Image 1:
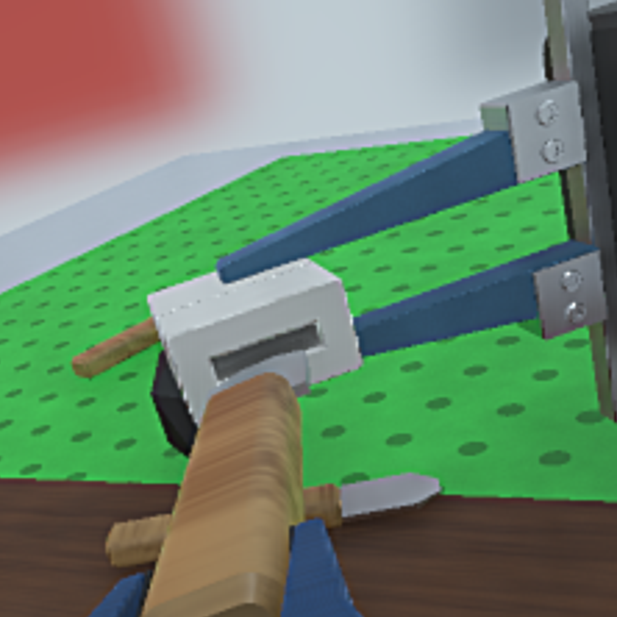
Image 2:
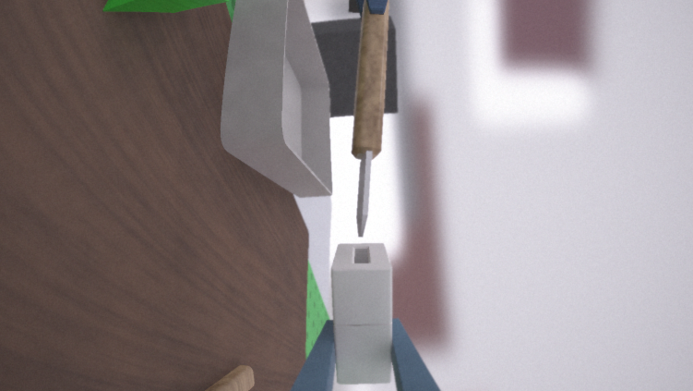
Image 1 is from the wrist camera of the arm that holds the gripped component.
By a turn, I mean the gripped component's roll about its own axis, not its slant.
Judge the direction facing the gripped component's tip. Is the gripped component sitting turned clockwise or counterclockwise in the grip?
clockwise
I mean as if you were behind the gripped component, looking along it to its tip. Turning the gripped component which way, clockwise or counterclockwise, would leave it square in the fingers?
clockwise
